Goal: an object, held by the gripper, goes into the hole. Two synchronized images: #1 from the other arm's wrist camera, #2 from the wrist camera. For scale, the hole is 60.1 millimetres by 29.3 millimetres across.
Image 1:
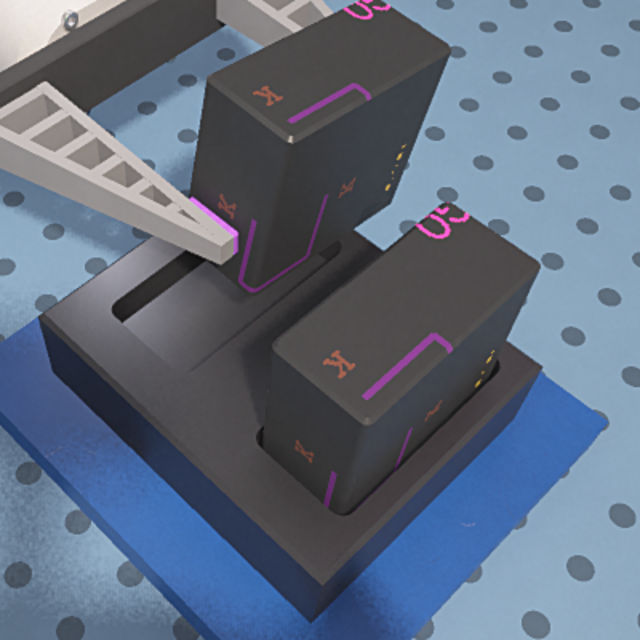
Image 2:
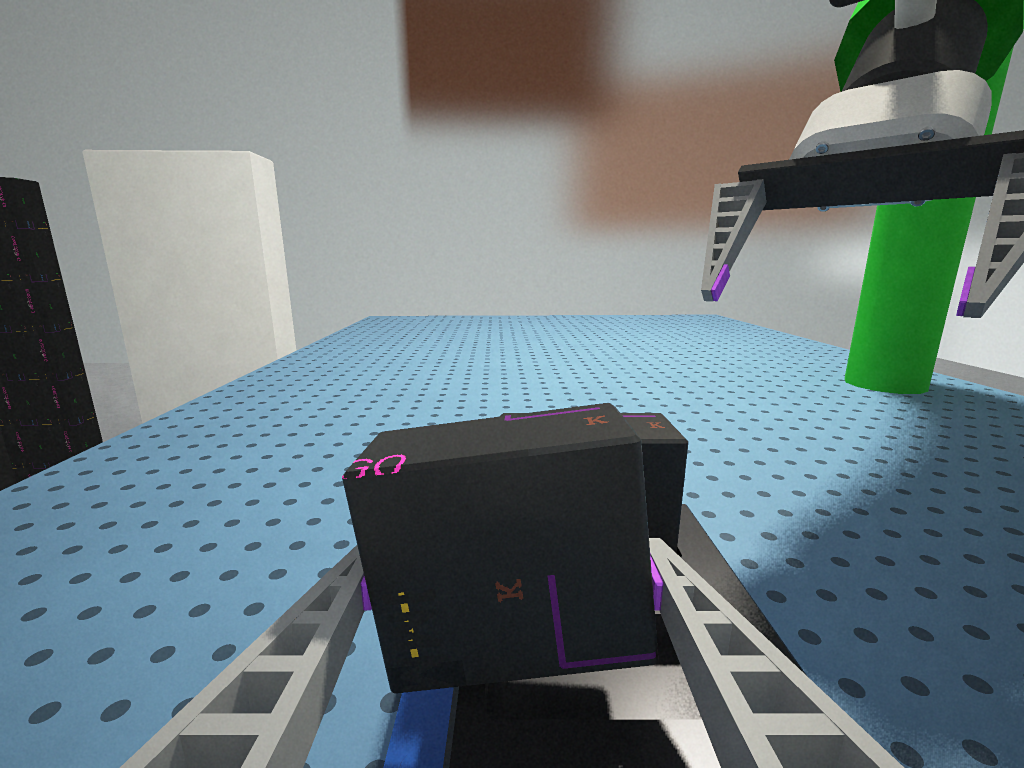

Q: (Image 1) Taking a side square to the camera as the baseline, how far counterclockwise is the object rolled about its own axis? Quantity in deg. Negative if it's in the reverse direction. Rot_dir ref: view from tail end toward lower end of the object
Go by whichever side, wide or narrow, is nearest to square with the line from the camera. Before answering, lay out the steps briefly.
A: Across its lower end, its midline runs from (258, 195) to (323, 247)
Square to the camera, that would run from (246, 209) to (334, 232)
So it's rolled about 32° clockwise
=> -32
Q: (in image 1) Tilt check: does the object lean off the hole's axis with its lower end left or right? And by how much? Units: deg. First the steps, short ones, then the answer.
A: Lower end at (290, 220)
50 mm back along its center line: (335, 60)
If it were straight, that would be at (306, 67)
The difference has a component of 28.4 px right
At about 4.54 px/mm, that's 28.4 / 4.54 = 6.3 mm
Its tail end leans asin(6.3 / 50) = 7° that way, so its lower end points left
=> 7° left
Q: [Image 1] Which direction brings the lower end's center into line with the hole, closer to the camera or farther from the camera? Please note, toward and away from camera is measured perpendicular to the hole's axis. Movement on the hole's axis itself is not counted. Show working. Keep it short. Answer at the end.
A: Image 1: lower end at (290, 220), hole at (229, 277)
Image 2: lower end at (522, 636), hole at (614, 660)
Let g be the gap along the axis, d the offset away from image 1's camera, and s the offset to the right in image 1
s ≈ 15.0 mm
In image 1 it looks 15.3 mm out along the axis: 0.62 g + 0.78 d - 0.04 s = 15.3
In image 2 it looks 0.8 mm out along the axis: 0.71 g - 0.59 d + 0.39 s = 0.8
Solving: g = 5.9 mm, d = 15.7 mm
=> closer
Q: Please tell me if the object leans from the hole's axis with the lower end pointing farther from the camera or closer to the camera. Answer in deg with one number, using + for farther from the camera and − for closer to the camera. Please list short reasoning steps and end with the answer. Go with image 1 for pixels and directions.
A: Lower end at (290, 220)
50 mm back along its center line: (335, 60)
If it were straight, that would be at (306, 67)
The difference has a component of 10.1 px farther from the camera
At about 2.99 px/mm, that's 10.1 / 2.99 = 3.4 mm
Its tail end leans asin(3.4 / 50) = 4° that way, so its lower end points closer to the camera
=> -4
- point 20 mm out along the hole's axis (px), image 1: (230, 226)
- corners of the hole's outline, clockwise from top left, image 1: (105, 308), (269, 189), (347, 247), (183, 378)
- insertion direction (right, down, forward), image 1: [0.00, 0.54, 0.84]
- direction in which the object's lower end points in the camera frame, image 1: [-0.13, 0.58, 0.80]
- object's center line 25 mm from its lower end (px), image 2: (508, 540)
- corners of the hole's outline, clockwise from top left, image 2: (489, 614), (715, 614), (776, 719), (483, 719)
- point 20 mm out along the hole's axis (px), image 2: (619, 587)
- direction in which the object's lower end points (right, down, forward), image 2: [0.13, 0.97, 0.21]
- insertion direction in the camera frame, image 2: [0.00, 0.96, 0.26]
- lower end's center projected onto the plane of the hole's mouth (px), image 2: (522, 656)
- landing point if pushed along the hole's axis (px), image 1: (288, 235)
